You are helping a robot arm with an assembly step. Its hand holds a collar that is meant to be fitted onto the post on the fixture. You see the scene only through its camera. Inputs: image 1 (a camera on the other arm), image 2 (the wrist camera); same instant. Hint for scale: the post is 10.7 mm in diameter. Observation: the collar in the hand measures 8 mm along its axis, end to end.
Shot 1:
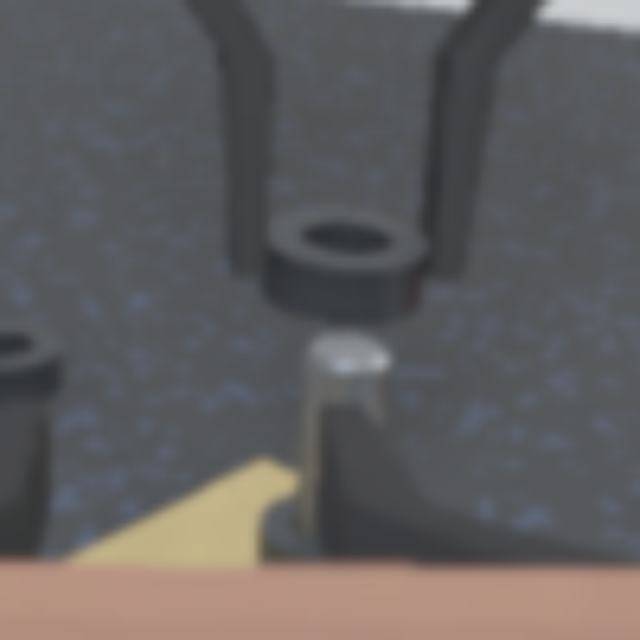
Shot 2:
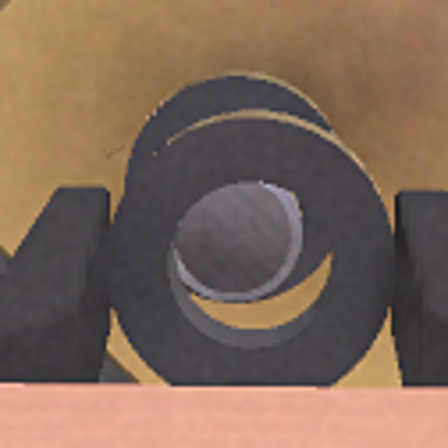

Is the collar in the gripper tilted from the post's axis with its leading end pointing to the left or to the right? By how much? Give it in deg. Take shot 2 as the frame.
right, 2°
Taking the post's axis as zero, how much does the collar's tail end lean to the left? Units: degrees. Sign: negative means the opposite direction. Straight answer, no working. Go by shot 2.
2
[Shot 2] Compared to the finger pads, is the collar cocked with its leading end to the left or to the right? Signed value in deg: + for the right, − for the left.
2
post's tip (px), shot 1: (347, 348)
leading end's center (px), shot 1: (339, 295)
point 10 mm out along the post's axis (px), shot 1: (354, 275)
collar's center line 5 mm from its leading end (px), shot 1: (344, 257)
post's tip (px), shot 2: (233, 235)
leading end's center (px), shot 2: (253, 251)
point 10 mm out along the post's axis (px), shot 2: (231, 256)
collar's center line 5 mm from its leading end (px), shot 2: (251, 260)
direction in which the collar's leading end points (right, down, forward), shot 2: [0.05, -0.19, 0.98]
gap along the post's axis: 7.3 mm
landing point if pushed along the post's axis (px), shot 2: (253, 236)
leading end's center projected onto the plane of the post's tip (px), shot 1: (335, 348)
